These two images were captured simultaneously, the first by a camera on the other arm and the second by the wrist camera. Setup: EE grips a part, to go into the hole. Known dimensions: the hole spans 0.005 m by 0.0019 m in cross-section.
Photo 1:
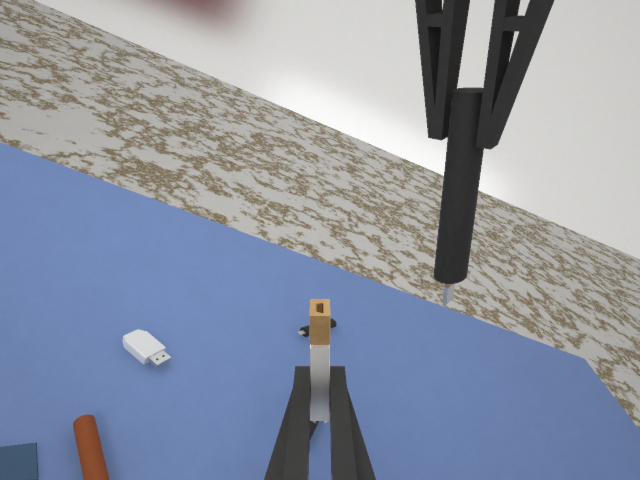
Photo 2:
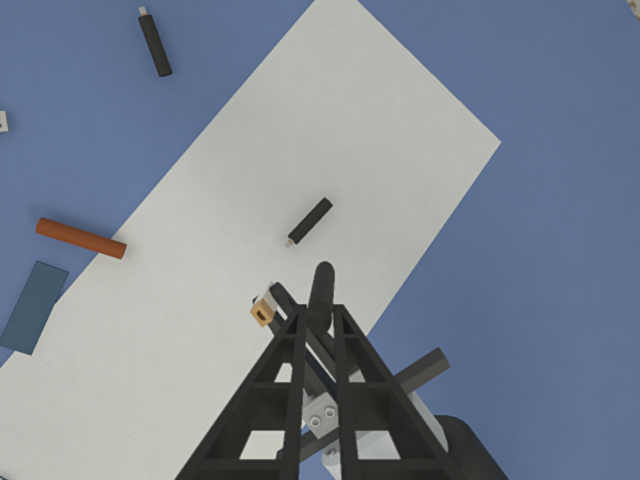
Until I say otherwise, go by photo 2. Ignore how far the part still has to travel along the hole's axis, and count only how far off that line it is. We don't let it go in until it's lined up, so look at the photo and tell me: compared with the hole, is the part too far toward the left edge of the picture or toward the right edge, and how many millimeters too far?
Toward the right edge, 19 mm

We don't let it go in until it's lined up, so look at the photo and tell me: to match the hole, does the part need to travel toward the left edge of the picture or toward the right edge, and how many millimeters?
Toward the left edge, 19 mm

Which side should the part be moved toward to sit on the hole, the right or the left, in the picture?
left

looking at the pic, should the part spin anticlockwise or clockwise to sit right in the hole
anticlockwise

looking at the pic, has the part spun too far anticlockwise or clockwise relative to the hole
clockwise

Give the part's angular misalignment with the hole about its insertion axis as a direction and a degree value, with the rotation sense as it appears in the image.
clockwise 37 deg

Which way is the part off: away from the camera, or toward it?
toward

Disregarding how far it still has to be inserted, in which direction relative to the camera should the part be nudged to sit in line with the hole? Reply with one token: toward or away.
away

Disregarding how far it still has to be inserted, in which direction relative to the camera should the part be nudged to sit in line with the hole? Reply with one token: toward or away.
away
